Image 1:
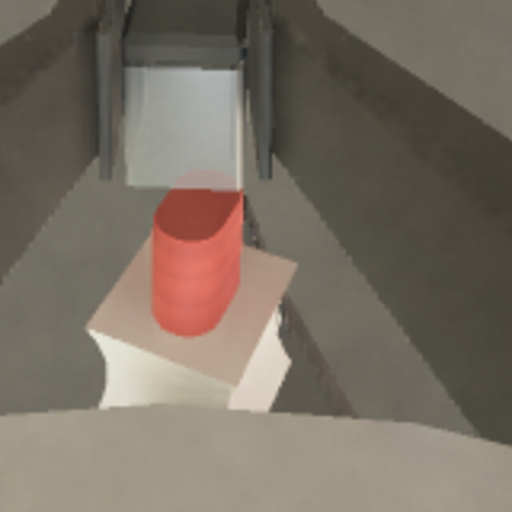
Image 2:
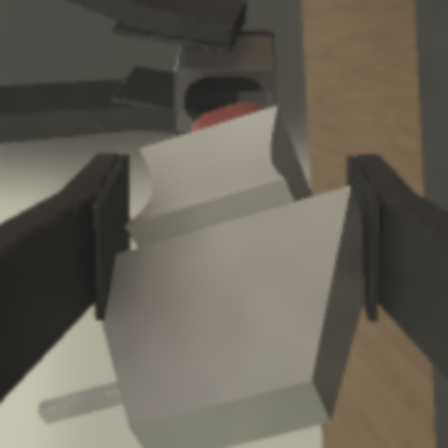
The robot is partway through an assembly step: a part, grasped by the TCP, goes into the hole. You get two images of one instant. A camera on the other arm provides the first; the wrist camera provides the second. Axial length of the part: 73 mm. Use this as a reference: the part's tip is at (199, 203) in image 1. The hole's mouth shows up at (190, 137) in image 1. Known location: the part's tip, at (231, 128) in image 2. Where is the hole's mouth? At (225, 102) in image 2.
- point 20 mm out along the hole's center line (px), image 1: (193, 243)
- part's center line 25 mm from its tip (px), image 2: (231, 201)
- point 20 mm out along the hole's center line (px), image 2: (223, 148)
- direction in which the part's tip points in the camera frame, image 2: [-0.01, -0.46, 0.89]
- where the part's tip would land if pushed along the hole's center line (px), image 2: (232, 98)
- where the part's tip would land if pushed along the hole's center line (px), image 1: (197, 131)
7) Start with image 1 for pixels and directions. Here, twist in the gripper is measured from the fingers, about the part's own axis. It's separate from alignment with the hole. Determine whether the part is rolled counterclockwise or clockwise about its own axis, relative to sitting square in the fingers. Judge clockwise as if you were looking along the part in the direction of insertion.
counterclockwise
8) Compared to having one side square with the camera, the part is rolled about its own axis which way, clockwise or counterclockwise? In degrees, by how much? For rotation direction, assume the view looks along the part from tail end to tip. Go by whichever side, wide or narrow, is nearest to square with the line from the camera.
23° counterclockwise
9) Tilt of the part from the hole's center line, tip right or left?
right
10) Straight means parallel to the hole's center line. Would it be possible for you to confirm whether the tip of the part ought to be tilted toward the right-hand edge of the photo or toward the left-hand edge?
It ought to be tilted toward the left-hand edge.
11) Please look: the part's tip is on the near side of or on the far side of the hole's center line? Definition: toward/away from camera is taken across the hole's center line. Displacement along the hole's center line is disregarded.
far side
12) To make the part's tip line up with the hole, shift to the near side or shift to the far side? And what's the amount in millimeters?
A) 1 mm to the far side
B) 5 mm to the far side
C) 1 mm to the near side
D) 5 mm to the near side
C
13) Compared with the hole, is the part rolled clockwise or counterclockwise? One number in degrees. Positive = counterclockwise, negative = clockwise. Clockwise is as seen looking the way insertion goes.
20
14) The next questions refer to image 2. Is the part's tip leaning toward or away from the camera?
It's leaning toward the camera.
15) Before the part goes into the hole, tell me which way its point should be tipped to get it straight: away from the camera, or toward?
Away
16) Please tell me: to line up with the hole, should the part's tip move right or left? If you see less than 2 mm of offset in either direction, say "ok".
ok
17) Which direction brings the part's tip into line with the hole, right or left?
left
